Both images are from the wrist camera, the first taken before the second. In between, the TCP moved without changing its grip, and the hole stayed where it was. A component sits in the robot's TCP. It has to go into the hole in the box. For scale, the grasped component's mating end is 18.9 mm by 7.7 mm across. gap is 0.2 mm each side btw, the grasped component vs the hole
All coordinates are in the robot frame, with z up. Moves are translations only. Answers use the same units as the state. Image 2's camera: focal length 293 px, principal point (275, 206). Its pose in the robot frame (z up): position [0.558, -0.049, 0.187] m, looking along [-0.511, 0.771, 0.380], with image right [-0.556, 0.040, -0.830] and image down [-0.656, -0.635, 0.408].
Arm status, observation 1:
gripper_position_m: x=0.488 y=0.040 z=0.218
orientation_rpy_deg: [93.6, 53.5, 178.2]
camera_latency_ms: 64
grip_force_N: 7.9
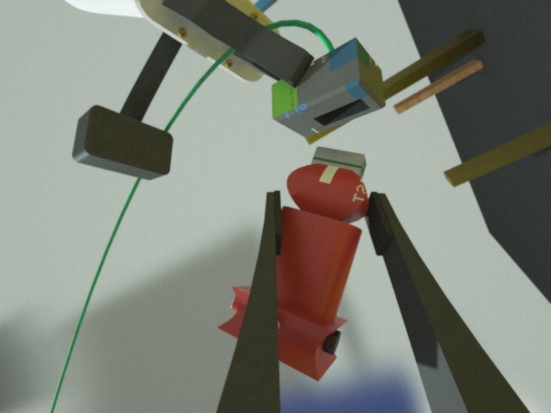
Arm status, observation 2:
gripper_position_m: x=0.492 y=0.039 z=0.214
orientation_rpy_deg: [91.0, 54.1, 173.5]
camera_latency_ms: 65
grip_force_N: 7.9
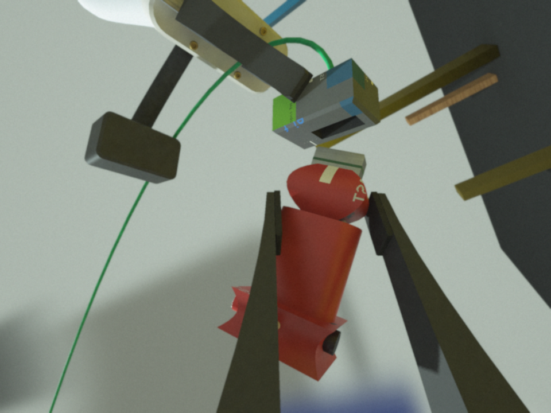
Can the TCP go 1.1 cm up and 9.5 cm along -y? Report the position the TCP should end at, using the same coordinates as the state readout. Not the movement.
x=0.492 y=-0.056 z=0.225

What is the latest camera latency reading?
65 ms
